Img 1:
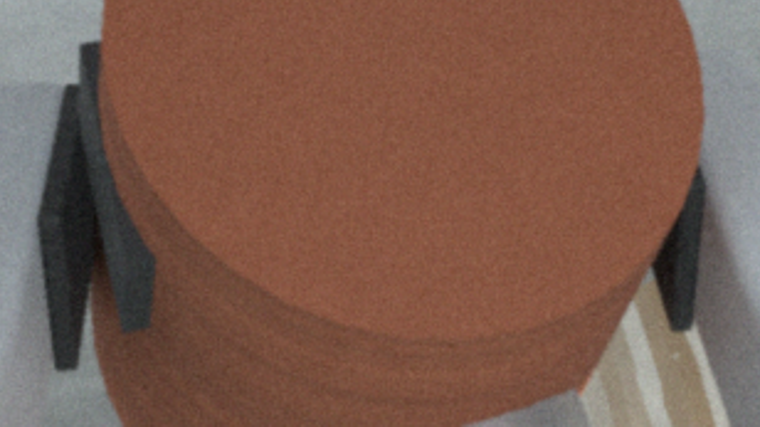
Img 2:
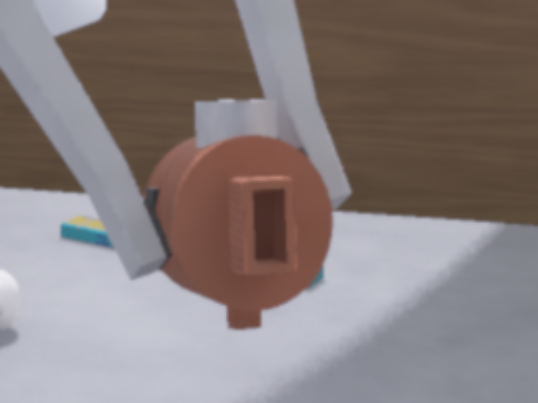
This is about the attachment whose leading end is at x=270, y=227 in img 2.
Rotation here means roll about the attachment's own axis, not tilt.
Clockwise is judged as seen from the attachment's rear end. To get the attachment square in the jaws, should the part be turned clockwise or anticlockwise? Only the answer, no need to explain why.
clockwise
